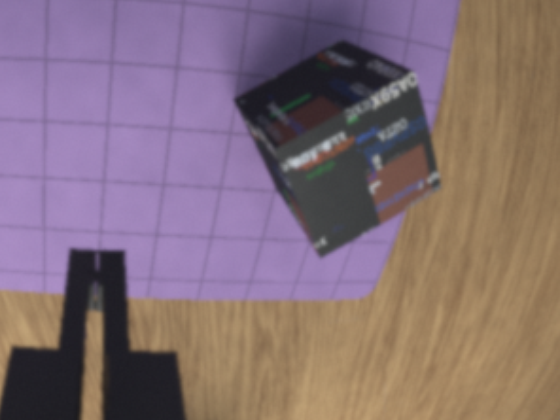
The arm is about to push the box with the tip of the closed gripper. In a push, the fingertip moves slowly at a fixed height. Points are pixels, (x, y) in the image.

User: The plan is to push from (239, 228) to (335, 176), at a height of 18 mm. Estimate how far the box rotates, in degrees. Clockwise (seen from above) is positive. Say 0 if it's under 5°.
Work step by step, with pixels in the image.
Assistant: In the image, it goes mostly right.
The center of mass is at (335, 140). Projected to the push's height, it's at (323, 128).
The push's line passes below the center of mass.
Pushing right, below the center of mass, turns it counterclockwise.
Answer: -44
